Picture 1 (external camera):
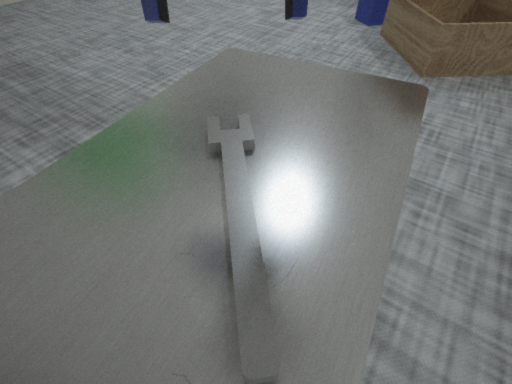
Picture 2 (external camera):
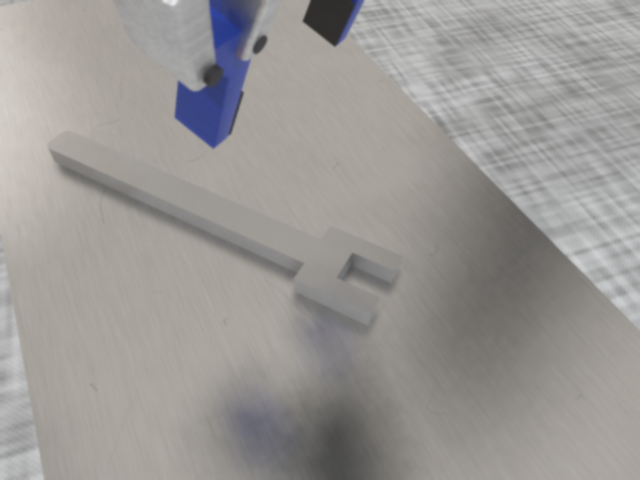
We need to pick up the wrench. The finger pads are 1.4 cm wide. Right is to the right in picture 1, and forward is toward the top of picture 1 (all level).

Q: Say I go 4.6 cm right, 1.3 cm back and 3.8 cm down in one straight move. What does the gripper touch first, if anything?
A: Nothing
